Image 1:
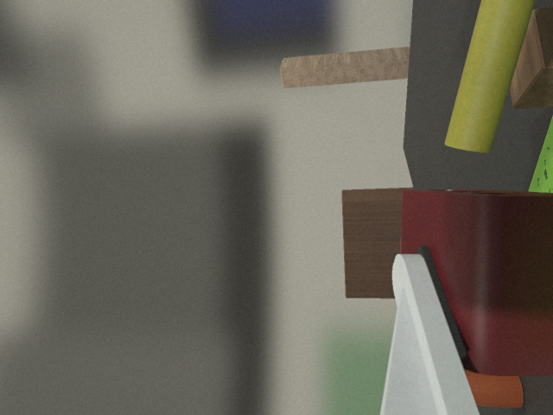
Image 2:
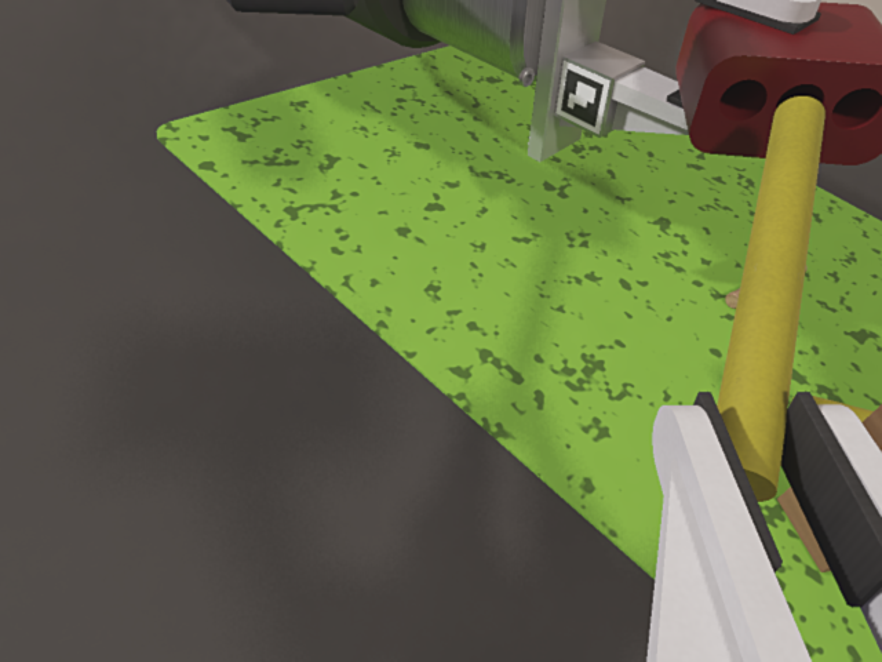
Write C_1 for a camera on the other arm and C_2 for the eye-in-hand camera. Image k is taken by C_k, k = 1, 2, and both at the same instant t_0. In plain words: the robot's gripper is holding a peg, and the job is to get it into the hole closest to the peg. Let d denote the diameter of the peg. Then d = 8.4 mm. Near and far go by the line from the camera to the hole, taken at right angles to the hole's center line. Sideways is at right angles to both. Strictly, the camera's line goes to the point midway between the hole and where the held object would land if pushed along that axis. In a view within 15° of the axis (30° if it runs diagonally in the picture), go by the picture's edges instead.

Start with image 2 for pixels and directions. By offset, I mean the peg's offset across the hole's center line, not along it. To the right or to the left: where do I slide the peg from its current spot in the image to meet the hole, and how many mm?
To the right, 1 mm
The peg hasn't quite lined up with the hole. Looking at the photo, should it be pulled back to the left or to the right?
It should be pulled back to the right.
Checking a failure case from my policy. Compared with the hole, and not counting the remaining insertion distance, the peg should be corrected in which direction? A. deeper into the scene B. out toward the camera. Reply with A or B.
A
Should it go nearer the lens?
No
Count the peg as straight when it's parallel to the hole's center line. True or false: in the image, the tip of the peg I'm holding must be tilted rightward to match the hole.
False
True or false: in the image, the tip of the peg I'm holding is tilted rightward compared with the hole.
True
